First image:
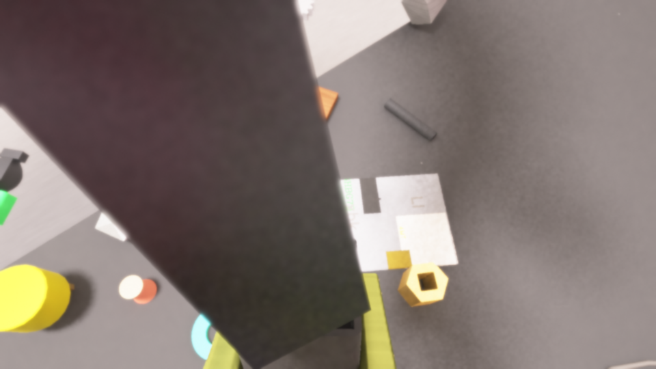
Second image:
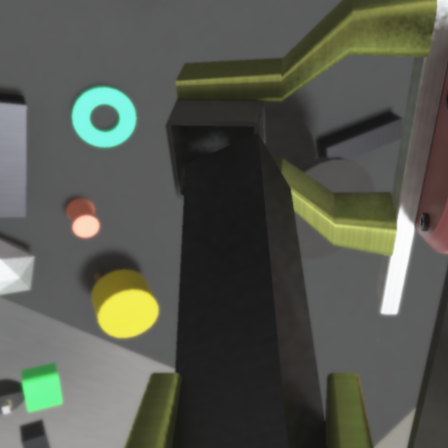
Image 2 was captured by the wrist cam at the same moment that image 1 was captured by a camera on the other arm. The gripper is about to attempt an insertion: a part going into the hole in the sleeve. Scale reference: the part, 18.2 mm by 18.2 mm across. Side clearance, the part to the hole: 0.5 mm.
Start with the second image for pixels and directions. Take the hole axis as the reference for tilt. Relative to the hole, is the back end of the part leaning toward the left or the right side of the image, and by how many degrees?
Toward the right side, 8 degrees
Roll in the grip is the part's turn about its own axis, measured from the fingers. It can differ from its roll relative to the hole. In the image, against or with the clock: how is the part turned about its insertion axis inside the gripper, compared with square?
against the clock
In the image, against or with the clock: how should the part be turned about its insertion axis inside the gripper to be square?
with the clock
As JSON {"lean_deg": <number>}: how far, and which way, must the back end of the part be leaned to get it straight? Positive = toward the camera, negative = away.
{"lean_deg": 8}
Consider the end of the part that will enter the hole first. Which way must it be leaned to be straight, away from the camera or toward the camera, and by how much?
Away from the camera, 8°
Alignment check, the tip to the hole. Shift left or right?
Left
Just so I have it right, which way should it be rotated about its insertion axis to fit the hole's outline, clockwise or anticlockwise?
Clockwise
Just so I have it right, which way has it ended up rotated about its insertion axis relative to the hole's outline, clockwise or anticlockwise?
Anticlockwise
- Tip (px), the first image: (293, 289)
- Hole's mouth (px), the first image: (299, 279)
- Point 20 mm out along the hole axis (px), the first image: (290, 196)
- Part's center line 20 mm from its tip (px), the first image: (251, 206)
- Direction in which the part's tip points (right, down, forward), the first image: [0.20, 0.69, 0.69]
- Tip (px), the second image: (240, 176)
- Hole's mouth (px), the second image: (215, 162)
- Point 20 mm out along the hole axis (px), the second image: (204, 209)
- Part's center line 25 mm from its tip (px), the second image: (244, 258)
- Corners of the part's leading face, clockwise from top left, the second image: (185, 164), (258, 133), (290, 188), (224, 214)
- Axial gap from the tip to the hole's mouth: 6 mm
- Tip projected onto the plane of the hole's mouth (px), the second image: (242, 163)
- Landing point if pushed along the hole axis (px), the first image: (296, 311)
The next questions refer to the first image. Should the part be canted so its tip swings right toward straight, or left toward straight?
Left
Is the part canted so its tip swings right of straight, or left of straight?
Right
